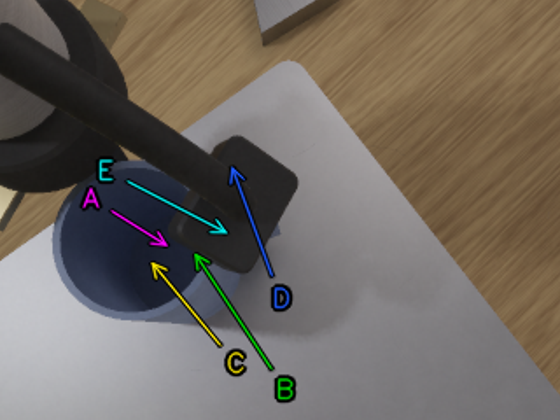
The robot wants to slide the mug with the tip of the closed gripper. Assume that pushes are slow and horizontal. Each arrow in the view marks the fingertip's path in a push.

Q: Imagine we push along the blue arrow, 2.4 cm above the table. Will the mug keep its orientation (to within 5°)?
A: No
